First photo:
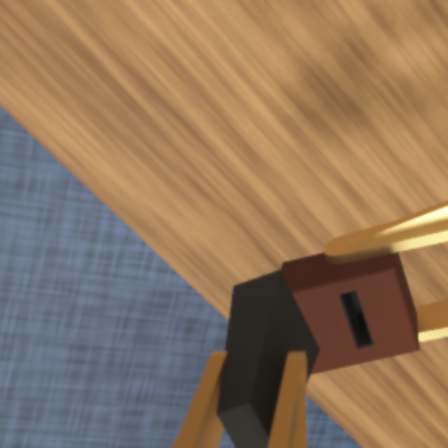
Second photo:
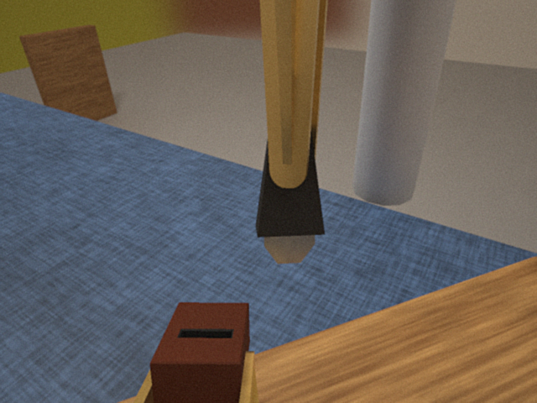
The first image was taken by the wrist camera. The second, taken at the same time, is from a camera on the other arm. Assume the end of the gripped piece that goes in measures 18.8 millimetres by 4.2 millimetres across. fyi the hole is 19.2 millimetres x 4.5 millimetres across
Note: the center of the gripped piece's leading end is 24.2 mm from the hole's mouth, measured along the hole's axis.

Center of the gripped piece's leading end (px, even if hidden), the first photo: (284,287)
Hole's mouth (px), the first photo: (356,320)
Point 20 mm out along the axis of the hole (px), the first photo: (354,364)
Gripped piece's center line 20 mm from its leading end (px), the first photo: (272,336)
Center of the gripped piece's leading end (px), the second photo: (288,262)
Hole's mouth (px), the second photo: (206,333)
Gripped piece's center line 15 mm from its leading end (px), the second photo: (288,224)
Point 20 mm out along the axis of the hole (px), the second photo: (203,284)
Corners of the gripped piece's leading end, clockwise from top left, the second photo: (276,261), (299,260), (300,262), (277,263)
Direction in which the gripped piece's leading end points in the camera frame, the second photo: [0.01, 0.96, 0.26]
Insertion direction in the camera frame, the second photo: [0.01, 0.96, 0.27]
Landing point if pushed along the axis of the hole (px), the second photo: (288,318)
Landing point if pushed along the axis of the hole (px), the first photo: (295,240)
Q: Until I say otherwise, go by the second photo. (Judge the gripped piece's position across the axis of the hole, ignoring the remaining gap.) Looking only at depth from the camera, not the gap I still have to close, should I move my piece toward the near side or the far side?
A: Toward the near side.
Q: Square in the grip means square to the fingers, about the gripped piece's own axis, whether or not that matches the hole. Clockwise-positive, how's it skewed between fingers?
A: -21°
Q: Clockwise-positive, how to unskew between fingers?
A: +21°
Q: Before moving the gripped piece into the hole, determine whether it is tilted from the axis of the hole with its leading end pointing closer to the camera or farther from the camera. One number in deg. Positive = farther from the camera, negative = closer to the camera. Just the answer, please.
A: 0
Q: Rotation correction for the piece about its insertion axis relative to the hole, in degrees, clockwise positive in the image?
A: +7
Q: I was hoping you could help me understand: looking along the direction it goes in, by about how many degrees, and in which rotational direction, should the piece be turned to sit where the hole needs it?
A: 7° clockwise
